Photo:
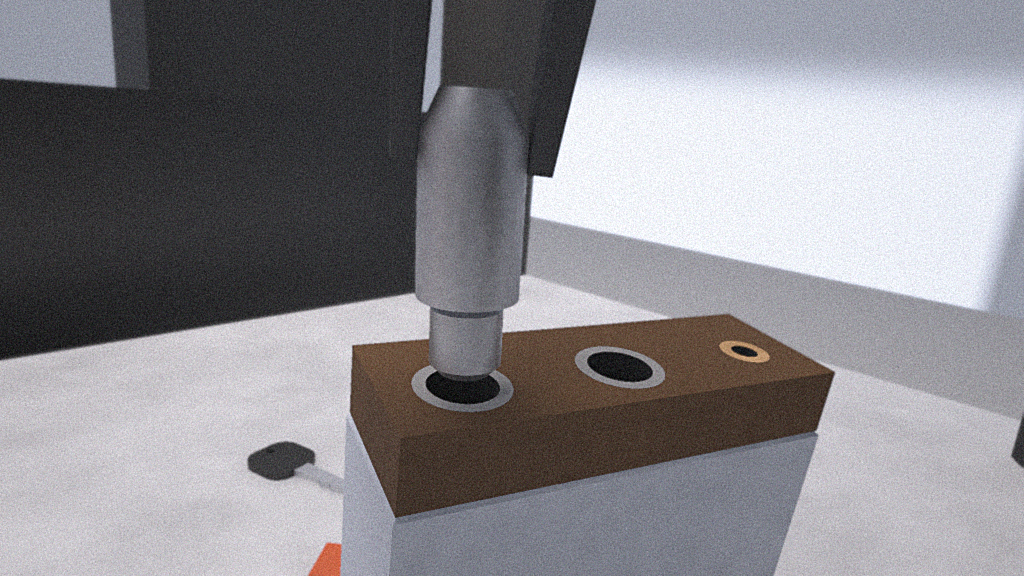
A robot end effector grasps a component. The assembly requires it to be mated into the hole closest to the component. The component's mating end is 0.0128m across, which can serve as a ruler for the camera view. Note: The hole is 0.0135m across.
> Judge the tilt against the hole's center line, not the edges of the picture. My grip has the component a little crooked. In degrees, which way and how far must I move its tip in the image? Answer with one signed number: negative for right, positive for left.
3°

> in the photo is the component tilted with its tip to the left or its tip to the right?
right

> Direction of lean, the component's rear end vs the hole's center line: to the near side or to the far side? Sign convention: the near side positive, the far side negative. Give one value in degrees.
-4

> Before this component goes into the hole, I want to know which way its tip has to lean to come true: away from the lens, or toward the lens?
Away from the lens

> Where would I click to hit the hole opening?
(462, 385)

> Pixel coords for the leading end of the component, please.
(464, 370)

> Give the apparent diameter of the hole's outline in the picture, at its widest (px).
75

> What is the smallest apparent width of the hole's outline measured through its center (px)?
36

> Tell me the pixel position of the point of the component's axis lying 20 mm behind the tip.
(468, 262)

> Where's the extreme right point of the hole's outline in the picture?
(500, 388)

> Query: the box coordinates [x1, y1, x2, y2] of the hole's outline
[425, 367, 500, 404]

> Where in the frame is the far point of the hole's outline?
(464, 368)

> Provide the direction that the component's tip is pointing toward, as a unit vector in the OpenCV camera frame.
[-0.06, 0.96, 0.28]

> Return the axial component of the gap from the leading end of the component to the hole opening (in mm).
3

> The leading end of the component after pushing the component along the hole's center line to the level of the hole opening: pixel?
(462, 385)

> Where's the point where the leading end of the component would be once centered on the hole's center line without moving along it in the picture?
(464, 370)
